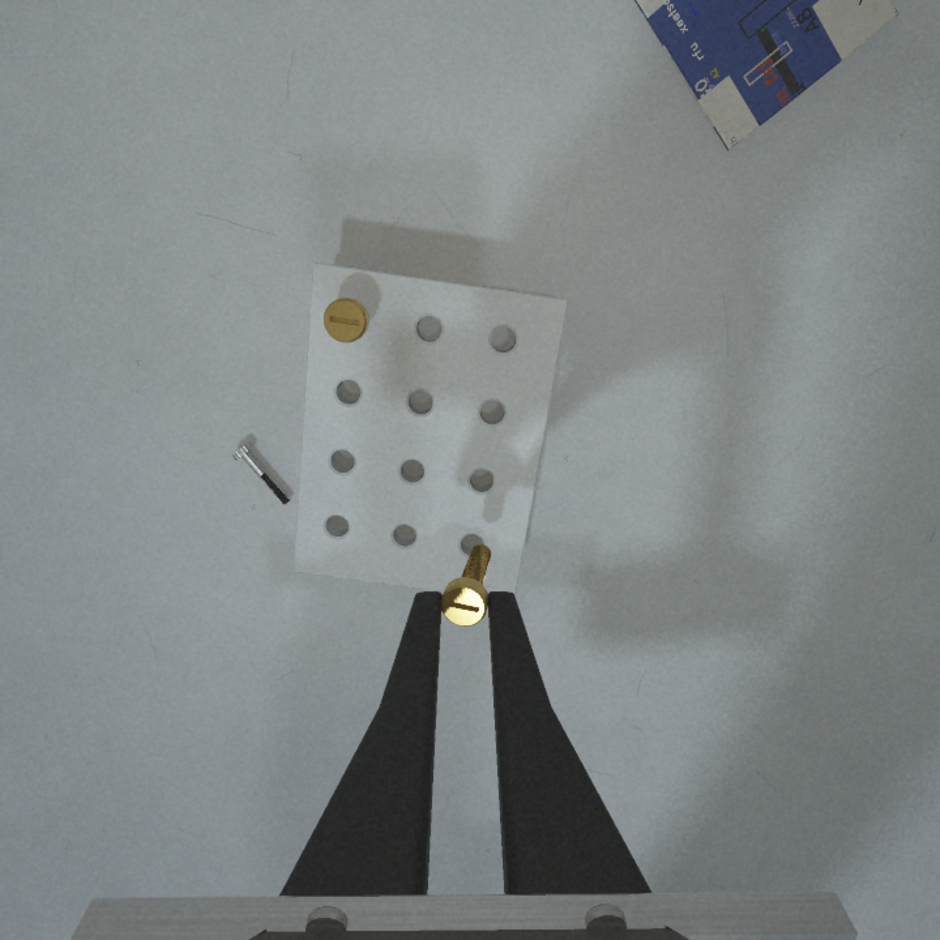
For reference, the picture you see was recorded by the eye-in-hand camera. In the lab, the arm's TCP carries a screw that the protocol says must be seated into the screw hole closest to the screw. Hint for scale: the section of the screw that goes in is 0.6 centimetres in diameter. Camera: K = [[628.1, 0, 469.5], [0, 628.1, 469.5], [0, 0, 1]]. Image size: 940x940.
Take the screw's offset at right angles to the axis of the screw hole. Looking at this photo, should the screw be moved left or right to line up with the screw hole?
It should be moved left.
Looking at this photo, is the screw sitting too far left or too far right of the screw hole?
It's sitting too far right.
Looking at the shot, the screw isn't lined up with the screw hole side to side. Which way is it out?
Right
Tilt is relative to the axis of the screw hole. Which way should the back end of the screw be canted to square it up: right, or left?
It should be canted right.
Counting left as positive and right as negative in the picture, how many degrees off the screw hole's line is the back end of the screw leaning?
8°
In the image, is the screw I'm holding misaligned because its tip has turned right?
Yes
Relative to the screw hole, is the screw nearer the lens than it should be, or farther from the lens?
Nearer
